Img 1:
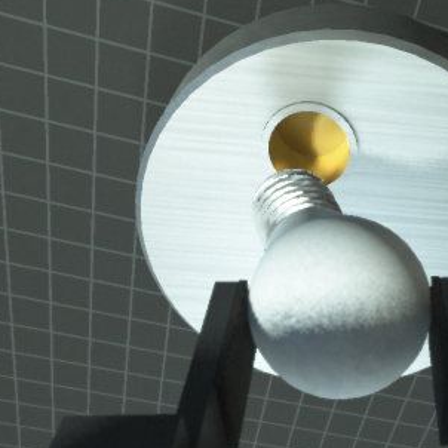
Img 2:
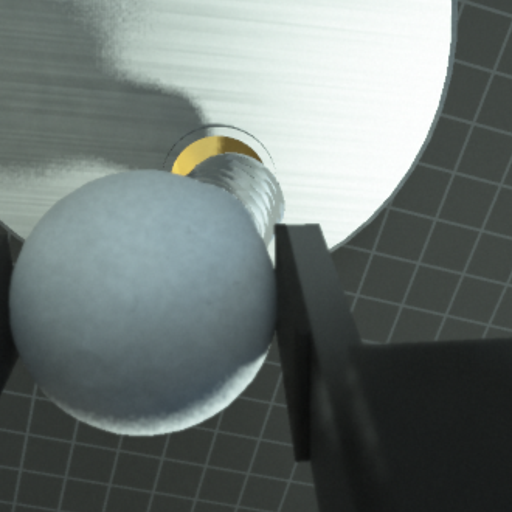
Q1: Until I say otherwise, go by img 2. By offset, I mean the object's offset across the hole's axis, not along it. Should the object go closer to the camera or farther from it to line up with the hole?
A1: Farther
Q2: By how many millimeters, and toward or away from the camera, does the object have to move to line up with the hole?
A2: 3.2 mm away from the camera.
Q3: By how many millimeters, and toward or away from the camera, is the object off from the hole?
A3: 3.2 mm toward the camera.
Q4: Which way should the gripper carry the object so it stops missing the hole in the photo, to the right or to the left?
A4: It should carry it to the left.
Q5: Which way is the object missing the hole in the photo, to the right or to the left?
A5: It's missing it to the right.
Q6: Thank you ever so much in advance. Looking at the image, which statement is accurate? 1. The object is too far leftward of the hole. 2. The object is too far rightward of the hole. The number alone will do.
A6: 2
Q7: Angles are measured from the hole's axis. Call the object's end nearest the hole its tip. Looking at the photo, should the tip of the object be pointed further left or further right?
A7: It should be pointed further left.
